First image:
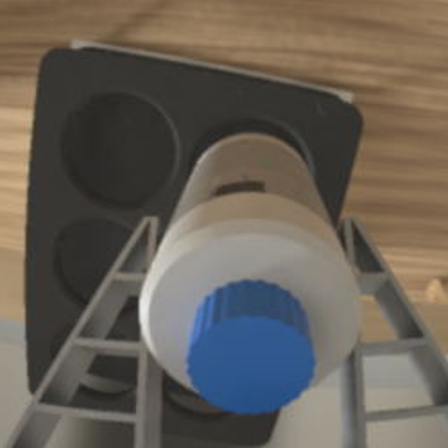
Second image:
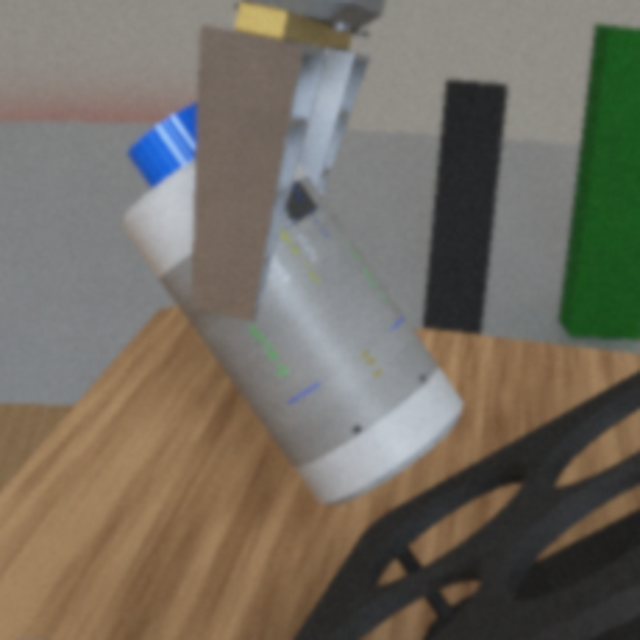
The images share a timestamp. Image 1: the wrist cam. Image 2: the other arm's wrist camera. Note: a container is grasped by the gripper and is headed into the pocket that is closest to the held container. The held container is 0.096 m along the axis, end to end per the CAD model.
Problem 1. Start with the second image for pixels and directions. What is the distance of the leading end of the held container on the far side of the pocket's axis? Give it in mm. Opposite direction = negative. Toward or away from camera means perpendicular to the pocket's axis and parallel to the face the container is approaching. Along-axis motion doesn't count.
+0.1
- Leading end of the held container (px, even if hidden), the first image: (250, 192)
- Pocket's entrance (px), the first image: (250, 177)
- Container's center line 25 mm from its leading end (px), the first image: (250, 217)
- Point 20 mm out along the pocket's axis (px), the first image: (250, 193)
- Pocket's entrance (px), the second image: (441, 523)
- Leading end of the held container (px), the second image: (394, 457)
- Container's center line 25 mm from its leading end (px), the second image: (334, 372)
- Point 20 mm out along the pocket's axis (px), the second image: (395, 456)
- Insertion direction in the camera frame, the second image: [0.56, 0.80, 0.21]
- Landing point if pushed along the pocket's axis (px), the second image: (440, 523)
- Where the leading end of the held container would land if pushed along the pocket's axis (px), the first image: (250, 176)
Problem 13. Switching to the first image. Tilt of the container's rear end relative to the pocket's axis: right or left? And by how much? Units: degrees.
Left, 0.1 degrees
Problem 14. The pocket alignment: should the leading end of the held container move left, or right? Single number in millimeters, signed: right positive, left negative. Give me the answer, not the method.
0.0
